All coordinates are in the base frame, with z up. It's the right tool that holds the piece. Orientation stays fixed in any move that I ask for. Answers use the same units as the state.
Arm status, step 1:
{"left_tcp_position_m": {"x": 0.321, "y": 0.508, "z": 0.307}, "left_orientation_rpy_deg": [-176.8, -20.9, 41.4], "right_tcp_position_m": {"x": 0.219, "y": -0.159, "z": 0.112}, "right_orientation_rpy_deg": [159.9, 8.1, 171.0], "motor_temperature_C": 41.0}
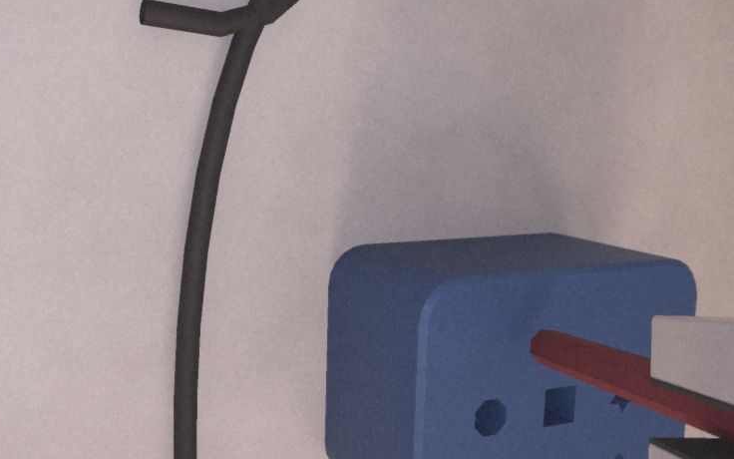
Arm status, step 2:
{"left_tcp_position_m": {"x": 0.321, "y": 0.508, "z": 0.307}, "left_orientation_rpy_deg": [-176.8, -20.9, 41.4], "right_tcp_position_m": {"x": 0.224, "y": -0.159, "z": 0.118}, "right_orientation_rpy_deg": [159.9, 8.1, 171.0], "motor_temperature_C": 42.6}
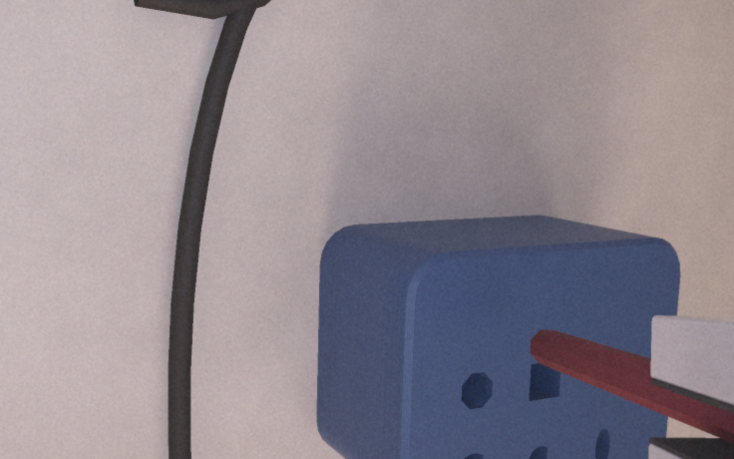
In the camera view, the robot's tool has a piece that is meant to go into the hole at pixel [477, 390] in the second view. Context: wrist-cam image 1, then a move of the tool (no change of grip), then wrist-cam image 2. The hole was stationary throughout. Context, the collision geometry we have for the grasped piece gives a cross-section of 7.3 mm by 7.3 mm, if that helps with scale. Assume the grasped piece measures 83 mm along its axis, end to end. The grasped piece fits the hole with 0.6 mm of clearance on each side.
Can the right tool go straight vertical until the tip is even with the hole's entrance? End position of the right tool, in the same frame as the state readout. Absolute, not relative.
{"x": 0.224, "y": -0.159, "z": 0.108}
